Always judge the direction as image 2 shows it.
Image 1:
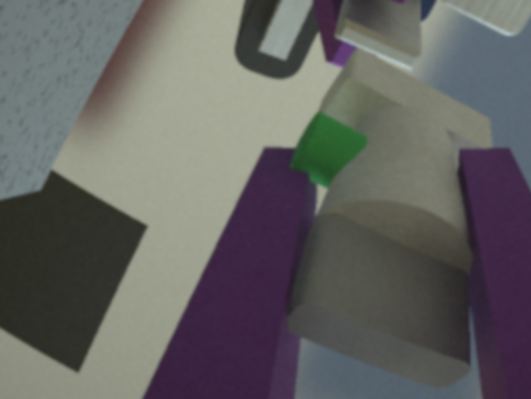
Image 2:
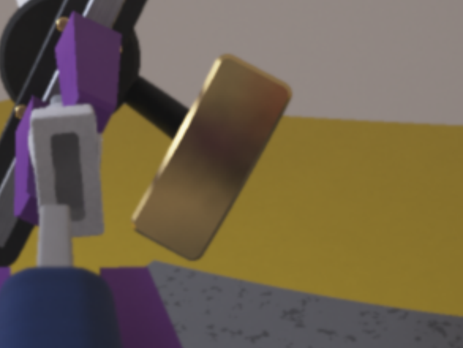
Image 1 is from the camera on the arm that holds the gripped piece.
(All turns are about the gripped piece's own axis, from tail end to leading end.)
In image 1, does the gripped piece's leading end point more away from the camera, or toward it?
Away
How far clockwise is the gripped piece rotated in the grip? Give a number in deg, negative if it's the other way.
-30
